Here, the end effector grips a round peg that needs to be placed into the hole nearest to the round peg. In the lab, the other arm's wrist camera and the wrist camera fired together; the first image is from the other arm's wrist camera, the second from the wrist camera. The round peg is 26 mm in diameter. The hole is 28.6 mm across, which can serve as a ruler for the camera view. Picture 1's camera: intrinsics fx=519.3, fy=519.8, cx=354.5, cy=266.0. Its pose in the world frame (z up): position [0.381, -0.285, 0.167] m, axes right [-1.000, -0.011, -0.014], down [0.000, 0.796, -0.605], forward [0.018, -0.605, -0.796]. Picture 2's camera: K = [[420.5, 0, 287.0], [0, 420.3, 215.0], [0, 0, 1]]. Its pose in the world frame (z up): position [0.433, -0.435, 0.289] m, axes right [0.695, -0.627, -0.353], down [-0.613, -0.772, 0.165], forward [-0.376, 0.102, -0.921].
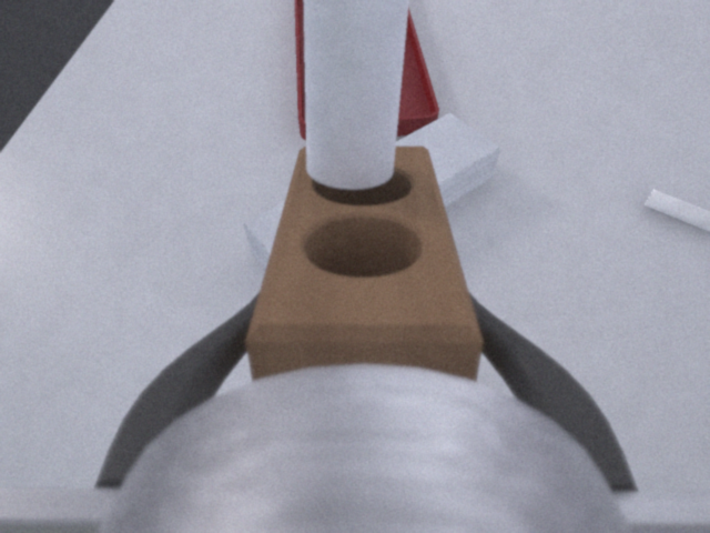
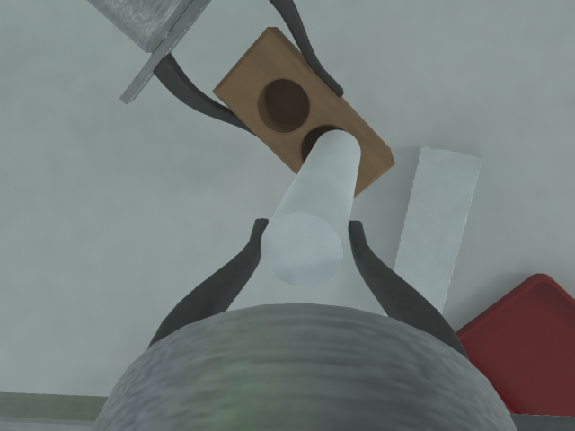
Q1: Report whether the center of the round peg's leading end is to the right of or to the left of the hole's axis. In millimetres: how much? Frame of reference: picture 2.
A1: 6 mm right

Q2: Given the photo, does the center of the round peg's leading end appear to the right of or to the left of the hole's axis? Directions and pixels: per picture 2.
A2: Right

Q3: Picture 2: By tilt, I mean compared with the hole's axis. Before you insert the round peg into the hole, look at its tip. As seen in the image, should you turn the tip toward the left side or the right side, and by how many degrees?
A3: The left side, 4 degrees

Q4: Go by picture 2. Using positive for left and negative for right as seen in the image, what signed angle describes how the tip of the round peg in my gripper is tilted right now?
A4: -4°
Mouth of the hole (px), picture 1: (363, 182)
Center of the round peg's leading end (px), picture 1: (350, 168)
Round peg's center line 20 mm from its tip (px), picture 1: (352, 102)
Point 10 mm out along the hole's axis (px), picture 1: (363, 149)
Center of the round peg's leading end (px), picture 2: (336, 153)
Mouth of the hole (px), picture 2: (326, 151)
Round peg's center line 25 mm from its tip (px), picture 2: (331, 166)
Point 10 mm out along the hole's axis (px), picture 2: (325, 156)
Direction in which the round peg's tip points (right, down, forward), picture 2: [0.20, -0.40, 0.89]
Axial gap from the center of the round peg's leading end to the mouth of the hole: 3 mm
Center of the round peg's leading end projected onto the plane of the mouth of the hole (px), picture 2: (336, 152)
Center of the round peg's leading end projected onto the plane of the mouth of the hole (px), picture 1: (350, 176)

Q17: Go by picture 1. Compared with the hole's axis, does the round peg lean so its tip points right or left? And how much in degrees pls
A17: 3° left

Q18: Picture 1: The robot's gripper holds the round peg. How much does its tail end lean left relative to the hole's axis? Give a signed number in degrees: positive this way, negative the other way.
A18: -3
